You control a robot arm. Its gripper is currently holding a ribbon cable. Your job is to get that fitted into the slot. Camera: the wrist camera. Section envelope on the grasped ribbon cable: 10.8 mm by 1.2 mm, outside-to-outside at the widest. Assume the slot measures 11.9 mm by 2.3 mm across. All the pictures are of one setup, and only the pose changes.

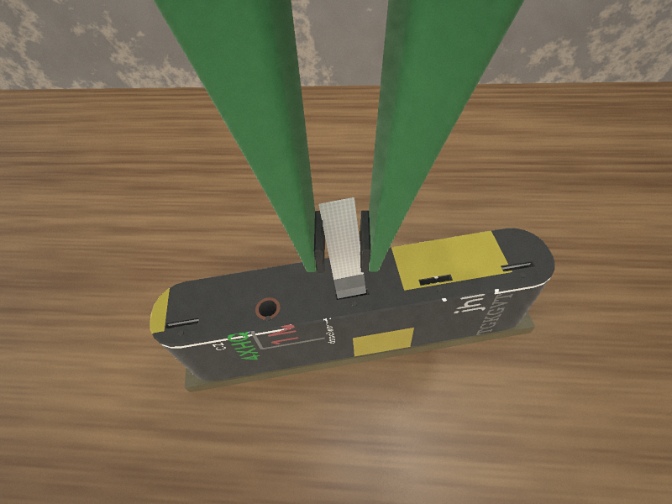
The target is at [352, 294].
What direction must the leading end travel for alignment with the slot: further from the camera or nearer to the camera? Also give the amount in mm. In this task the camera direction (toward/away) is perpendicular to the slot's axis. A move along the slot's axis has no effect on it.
further, 0.4 mm
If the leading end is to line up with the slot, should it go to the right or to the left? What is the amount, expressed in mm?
right, 0.3 mm
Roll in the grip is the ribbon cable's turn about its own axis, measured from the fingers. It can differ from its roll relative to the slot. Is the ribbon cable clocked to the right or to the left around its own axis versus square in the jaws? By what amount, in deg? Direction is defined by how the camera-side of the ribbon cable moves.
right, 8°
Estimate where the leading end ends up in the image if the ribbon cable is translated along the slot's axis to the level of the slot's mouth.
[351, 295]

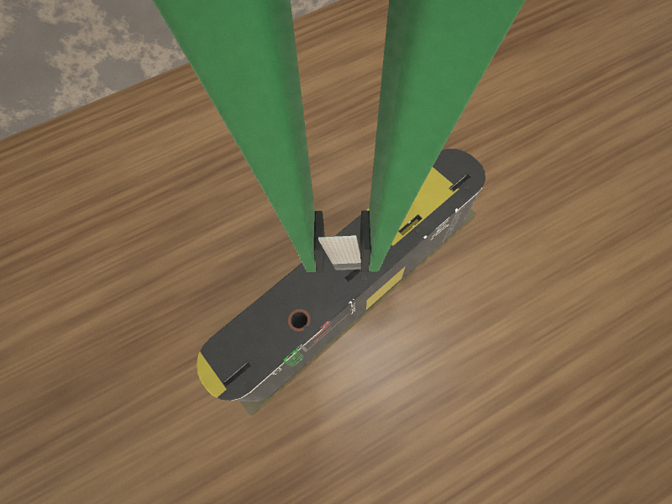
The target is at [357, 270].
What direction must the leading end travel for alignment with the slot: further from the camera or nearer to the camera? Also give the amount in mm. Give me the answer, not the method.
further, 3.7 mm
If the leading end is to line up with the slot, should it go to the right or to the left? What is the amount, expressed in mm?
right, 2.9 mm
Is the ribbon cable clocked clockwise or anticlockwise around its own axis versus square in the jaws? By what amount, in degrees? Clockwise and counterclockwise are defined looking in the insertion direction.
anticlockwise, 1°
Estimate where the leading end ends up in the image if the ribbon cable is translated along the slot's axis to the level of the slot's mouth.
[350, 279]

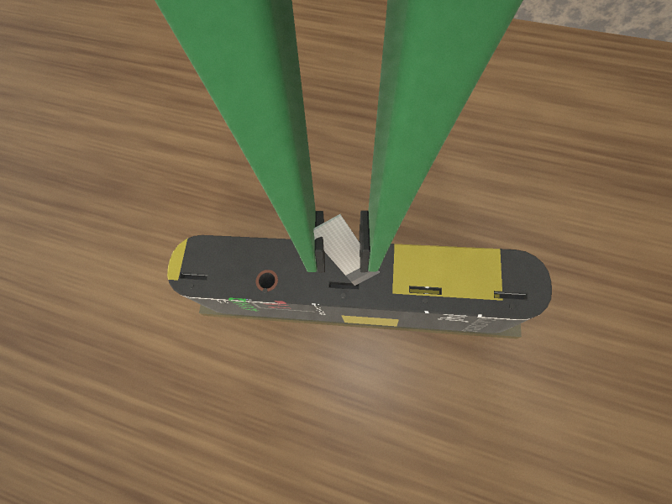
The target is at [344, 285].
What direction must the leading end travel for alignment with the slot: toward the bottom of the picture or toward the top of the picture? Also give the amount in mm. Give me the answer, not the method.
down, 0.9 mm
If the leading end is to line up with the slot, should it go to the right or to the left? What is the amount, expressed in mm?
left, 9.1 mm
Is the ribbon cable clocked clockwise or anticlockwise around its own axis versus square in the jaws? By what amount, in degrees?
anticlockwise, 21°
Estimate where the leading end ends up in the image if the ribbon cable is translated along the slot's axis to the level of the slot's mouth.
[367, 282]

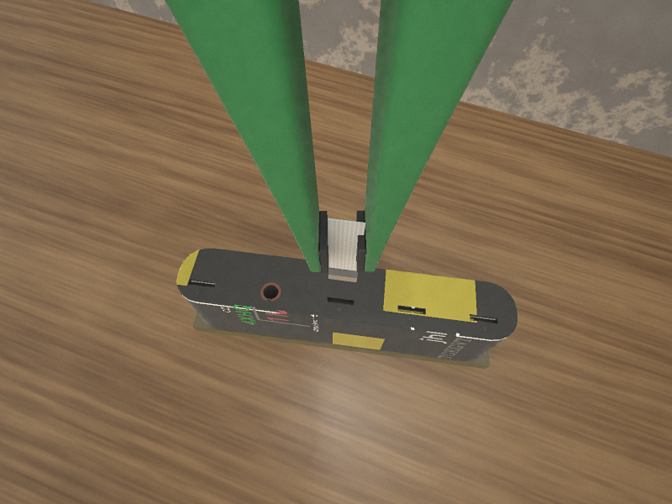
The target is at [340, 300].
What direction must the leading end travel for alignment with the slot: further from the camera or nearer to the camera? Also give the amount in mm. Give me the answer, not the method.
further, 2.1 mm
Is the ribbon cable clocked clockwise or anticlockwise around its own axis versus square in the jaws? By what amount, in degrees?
clockwise, 8°
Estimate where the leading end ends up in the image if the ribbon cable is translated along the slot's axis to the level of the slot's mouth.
[340, 305]

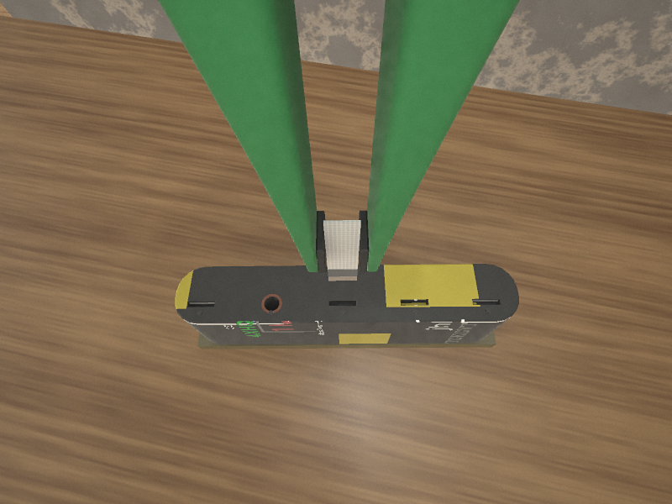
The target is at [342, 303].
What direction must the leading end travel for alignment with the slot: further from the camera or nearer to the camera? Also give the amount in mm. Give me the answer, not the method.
0.0 mm
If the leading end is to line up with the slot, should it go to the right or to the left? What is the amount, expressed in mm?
0.0 mm
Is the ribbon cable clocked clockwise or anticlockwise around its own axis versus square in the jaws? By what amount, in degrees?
0°
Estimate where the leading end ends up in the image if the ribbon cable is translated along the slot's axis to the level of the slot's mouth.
[342, 303]

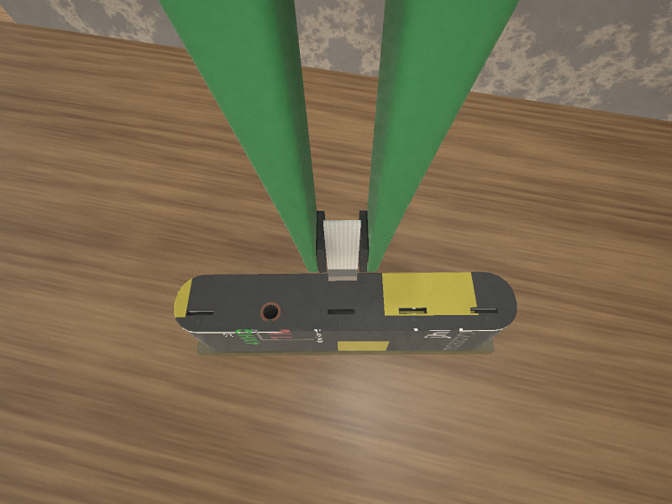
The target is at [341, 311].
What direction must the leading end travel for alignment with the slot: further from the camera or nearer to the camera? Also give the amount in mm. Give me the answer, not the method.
nearer, 3.1 mm
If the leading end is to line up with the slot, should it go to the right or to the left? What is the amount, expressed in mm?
left, 0.7 mm
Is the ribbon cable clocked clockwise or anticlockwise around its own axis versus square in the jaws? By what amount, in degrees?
0°
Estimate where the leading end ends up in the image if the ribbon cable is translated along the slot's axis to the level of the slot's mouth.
[342, 304]

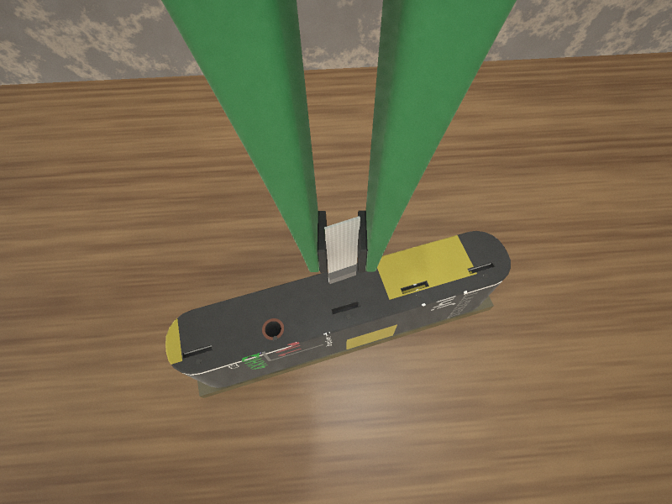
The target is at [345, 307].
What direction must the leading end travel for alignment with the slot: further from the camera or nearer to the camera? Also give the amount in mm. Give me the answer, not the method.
nearer, 4.5 mm
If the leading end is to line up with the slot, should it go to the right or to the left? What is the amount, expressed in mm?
right, 1.2 mm
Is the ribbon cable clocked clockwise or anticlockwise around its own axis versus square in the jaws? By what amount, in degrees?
anticlockwise, 20°
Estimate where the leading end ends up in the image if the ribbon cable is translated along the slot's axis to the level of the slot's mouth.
[342, 297]

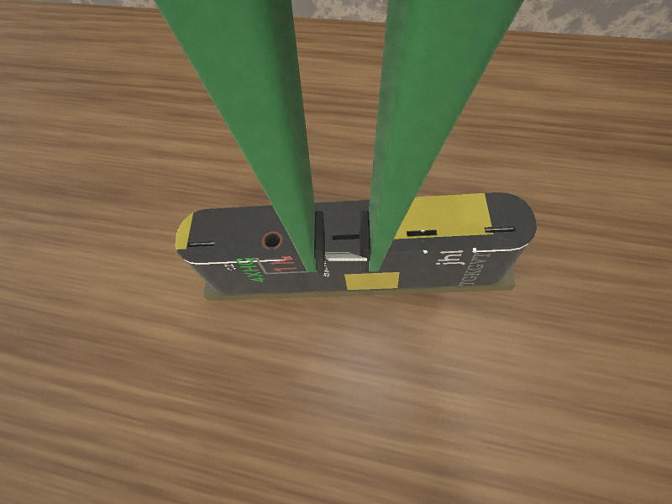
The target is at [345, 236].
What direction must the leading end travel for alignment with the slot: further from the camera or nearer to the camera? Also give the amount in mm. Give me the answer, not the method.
further, 11.7 mm
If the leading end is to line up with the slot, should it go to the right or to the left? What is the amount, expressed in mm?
right, 5.5 mm
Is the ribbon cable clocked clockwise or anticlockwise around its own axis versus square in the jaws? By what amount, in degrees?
0°
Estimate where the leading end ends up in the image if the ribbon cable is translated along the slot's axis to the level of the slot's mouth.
[337, 263]
